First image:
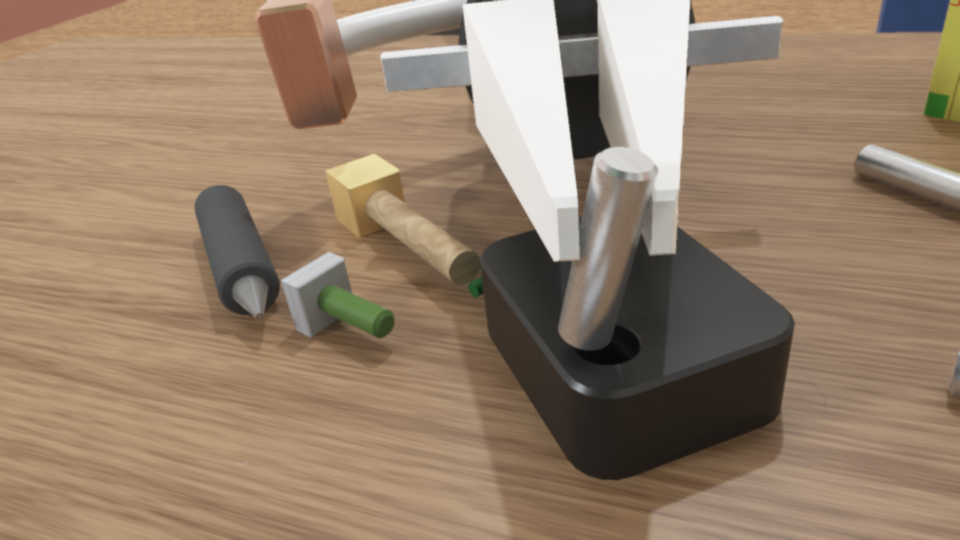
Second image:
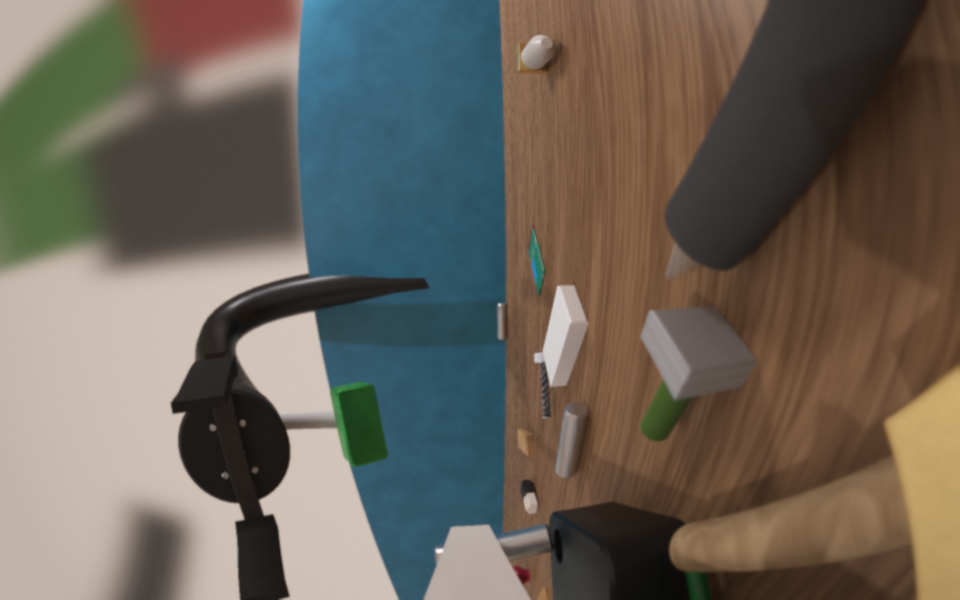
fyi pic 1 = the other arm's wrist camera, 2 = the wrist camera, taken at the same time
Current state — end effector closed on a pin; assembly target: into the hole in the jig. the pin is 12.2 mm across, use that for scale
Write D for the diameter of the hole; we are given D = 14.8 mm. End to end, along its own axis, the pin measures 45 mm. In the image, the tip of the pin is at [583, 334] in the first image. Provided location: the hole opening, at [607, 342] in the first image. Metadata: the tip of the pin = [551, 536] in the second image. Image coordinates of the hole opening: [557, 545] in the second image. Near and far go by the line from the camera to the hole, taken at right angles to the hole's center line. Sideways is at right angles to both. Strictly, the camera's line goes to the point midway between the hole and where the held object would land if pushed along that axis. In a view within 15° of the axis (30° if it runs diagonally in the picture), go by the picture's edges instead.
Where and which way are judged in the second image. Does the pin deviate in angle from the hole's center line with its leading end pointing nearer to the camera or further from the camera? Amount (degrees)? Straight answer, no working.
10 deg nearer
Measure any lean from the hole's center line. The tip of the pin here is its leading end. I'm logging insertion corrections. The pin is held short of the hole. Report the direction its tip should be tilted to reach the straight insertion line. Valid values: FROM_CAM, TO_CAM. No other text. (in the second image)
FROM_CAM
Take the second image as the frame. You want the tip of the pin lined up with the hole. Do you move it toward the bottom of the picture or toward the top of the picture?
down
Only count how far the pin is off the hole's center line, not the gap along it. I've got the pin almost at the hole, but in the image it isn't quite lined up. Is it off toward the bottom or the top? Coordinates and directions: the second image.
top
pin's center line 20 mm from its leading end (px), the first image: [601, 264]
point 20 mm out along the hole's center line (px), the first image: [606, 269]
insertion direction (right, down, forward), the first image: [0.10, 0.84, 0.53]
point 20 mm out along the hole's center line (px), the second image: [507, 552]
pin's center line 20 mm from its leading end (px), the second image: [500, 548]
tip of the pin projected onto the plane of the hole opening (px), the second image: [558, 535]
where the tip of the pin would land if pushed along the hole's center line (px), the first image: [584, 344]
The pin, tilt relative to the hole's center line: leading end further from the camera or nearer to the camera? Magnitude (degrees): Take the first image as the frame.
3 deg further
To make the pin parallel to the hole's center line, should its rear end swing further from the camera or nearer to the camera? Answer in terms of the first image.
further
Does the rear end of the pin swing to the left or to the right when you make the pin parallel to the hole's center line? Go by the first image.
left
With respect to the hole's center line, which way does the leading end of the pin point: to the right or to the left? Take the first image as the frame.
left
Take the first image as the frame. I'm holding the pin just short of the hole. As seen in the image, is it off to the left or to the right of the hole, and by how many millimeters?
To the left, 5.1 mm
